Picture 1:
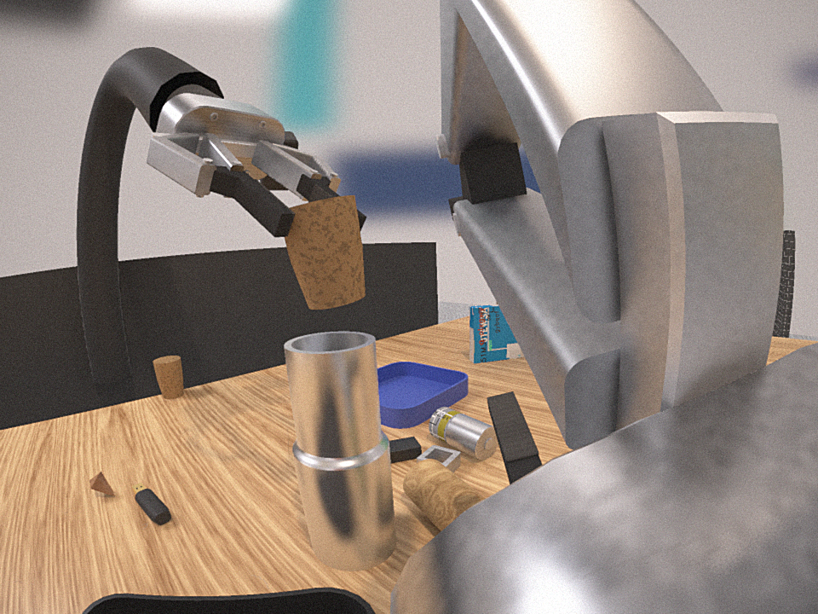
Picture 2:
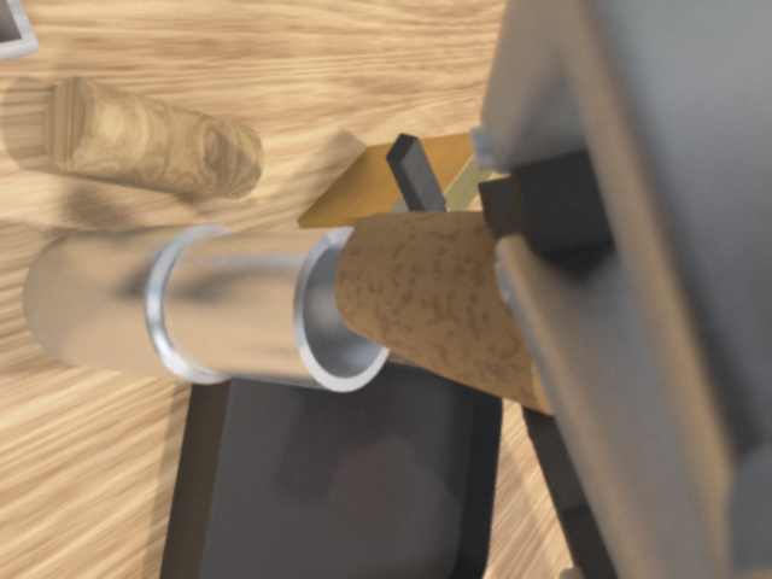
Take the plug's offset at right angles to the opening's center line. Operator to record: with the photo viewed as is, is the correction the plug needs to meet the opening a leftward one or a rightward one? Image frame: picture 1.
Leftward

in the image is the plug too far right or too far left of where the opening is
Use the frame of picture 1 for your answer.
too far right

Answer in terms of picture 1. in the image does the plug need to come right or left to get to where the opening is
left

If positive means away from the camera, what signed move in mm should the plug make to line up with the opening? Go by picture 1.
-13 mm

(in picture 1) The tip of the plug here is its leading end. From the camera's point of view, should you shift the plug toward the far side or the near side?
The near side

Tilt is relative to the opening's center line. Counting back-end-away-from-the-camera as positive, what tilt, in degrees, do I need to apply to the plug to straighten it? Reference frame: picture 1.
4 degrees

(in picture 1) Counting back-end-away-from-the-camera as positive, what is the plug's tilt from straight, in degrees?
-4 degrees

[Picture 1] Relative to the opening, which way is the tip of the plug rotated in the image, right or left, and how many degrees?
Right, 9 degrees
